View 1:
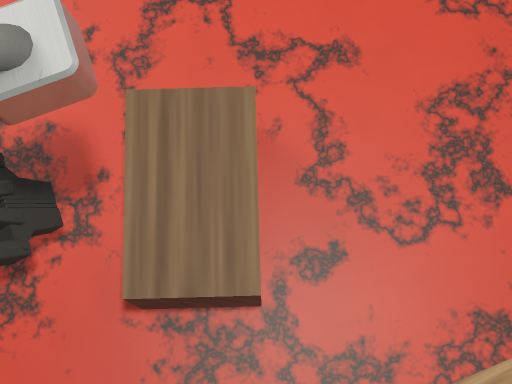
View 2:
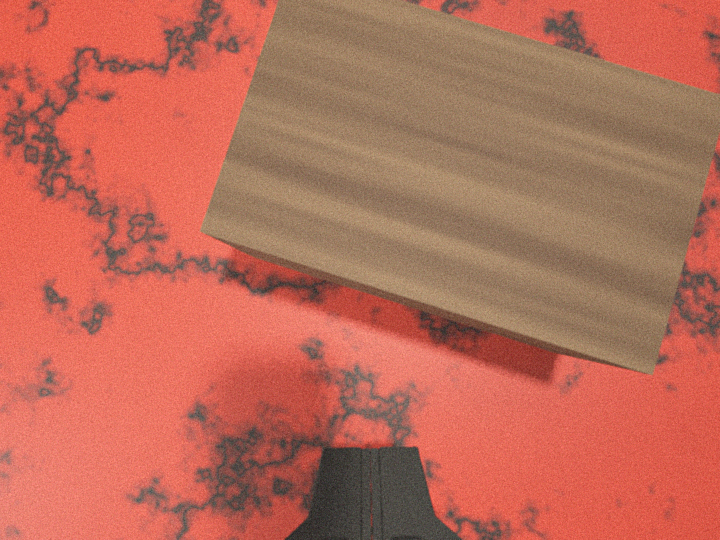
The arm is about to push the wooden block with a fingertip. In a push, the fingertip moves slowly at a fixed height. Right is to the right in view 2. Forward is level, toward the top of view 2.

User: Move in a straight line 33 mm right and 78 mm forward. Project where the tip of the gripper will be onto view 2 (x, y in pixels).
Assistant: [496, 160]

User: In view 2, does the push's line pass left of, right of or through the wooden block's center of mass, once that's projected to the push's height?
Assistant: Right of it

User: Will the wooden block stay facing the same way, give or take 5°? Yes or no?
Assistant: No

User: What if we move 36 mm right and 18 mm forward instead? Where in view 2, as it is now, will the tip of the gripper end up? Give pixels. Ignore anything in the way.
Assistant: [512, 390]

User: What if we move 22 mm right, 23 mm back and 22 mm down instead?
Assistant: [446, 521]
